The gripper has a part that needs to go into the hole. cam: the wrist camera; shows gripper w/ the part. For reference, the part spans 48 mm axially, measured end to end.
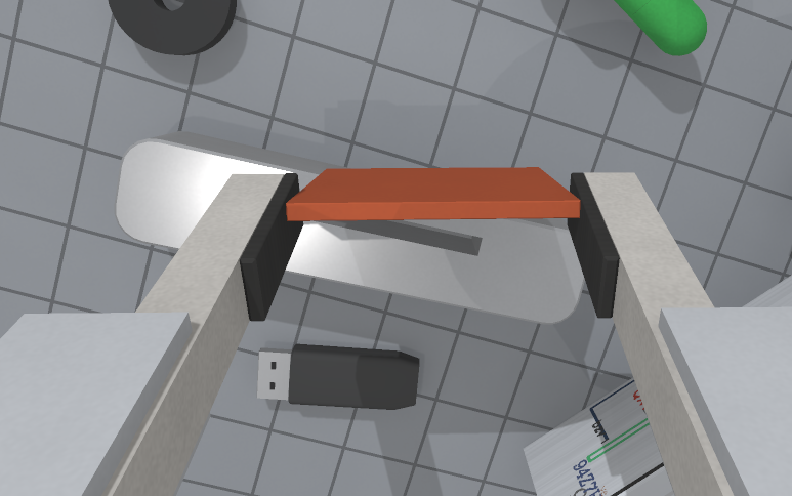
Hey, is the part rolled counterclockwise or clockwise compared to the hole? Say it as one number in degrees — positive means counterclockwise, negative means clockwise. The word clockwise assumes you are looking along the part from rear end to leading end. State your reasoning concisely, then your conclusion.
Across its leading end, its midline runs from (326, 175) to (538, 173)
Matched to the hole, that would run from (328, 150) to (535, 197)
So it's rolled about 13° counterclockwise
Answer: +13
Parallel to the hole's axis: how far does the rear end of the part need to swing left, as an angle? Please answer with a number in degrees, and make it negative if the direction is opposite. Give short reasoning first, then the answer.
Leading end at (433, 174)
30 mm back along its center line: (434, 194)
If it were straight, that would be at (438, 195)
The difference has a component of 3.7 px left
At about 5.07 px/mm, that's 3.7 / 5.07 = 0.7 mm
Its rear end leans asin(0.7 / 30) = 1° that way, so its leading end points right
Answer: -1
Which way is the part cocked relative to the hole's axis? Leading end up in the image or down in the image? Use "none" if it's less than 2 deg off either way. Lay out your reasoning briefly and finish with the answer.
Leading end at (433, 174)
30 mm back along its center line: (434, 194)
If it were straight, that would be at (438, 195)
The difference has a component of 0.9 px up in the image
At about 5.0 px/mm, that's 0.9 / 5.0 = 0.2 mm
Its rear end leans asin(0.2 / 30) = 0° that way
Answer: none
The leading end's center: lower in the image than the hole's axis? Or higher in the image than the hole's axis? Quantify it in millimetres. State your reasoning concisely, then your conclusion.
Leading end at (433, 174), hole at (377, 224)
Gap along the axis ≈ 2.9 mm
Pushed straight in, it lands at (433, 172)
Its miss has a component of 51.3 px up in the image
Scale that way ≈ 4.03 px/mm
Offset = 51.3 / 4.03 = 12.7 mm
Answer: higher, 12.7 mm
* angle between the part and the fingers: 16 deg
